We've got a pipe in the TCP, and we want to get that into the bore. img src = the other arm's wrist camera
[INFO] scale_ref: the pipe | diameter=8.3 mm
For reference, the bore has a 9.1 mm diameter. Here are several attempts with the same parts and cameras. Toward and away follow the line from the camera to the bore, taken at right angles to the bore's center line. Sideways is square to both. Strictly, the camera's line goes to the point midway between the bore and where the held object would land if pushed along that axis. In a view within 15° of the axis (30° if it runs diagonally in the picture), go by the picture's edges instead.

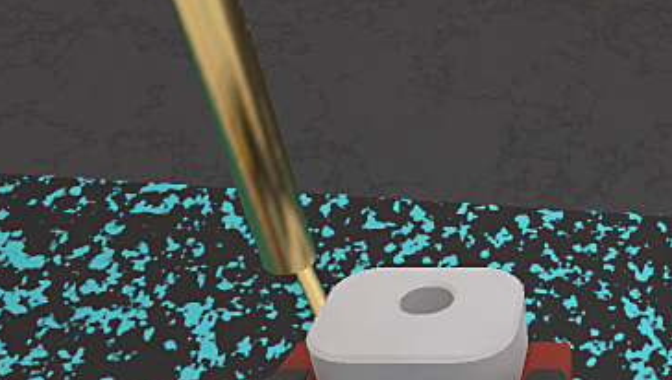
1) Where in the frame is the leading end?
(290, 260)

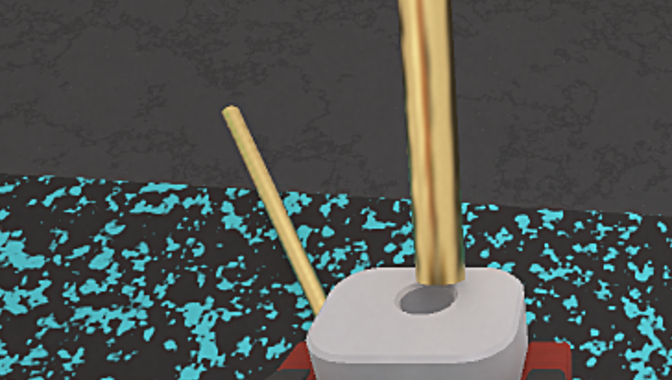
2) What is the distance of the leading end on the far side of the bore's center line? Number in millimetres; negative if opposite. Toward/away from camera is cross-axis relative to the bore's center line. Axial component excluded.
3
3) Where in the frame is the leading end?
(440, 279)

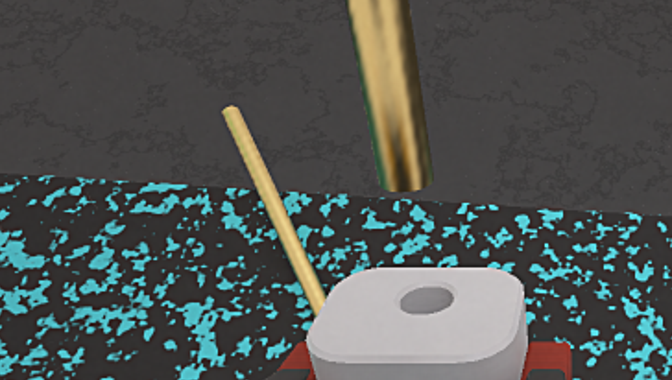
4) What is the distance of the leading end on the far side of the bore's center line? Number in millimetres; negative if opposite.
0
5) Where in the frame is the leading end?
(406, 180)

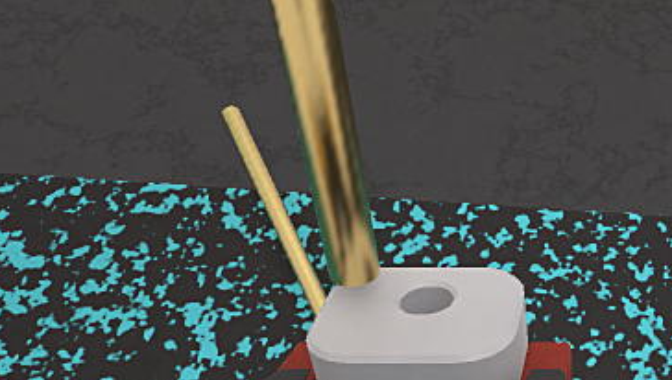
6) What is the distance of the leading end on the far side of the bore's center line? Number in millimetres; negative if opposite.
7
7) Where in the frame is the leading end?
(355, 273)

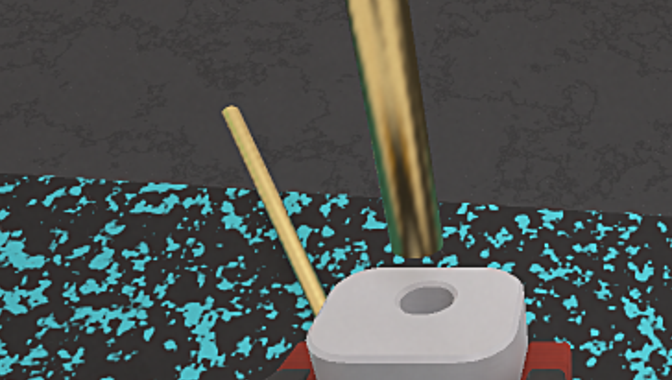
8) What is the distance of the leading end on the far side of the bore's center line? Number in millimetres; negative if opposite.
0
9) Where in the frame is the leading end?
(417, 245)

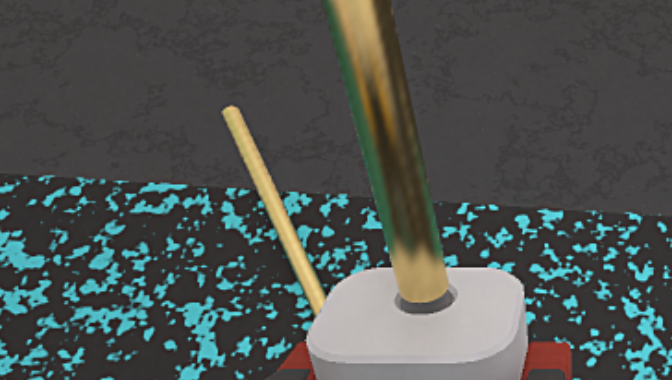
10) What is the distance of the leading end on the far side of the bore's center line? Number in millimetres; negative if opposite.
0
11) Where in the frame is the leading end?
(424, 286)

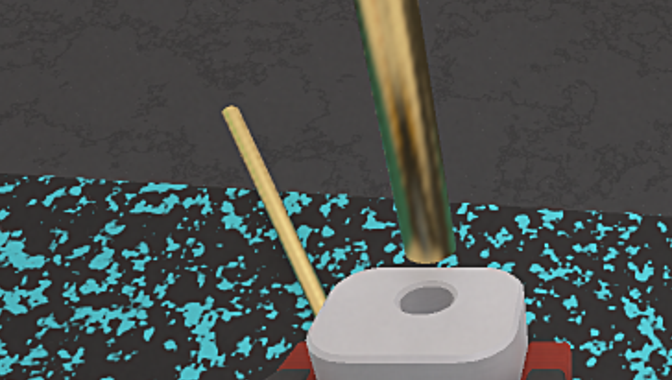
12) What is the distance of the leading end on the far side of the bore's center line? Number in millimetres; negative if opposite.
0
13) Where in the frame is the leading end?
(430, 249)
